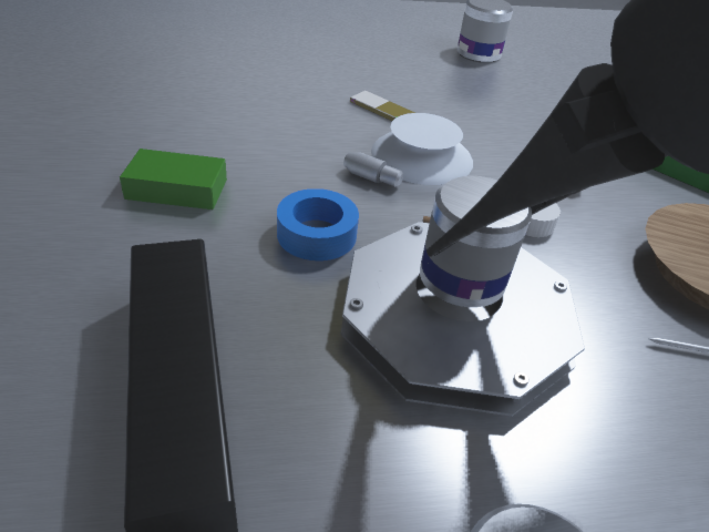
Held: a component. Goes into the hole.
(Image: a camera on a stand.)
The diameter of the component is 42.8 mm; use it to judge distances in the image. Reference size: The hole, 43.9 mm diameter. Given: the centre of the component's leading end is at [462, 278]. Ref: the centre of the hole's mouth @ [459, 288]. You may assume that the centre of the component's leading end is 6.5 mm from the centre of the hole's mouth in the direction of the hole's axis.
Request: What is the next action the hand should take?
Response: It's lined up and straight, so guide it straight in.
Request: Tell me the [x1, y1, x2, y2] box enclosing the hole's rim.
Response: [416, 260, 503, 321]
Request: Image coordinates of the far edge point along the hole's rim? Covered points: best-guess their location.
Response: [467, 262]
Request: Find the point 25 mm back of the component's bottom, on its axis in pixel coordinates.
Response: [473, 239]
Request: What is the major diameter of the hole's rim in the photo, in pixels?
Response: 89 px
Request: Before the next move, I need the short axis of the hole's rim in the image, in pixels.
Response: 58 px
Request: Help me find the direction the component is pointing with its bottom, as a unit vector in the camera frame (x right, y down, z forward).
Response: [-0.09, 0.75, 0.66]
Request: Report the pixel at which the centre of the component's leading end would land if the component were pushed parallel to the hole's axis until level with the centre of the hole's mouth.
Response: [459, 288]
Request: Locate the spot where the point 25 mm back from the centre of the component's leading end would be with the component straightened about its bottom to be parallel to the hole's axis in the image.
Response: [473, 239]
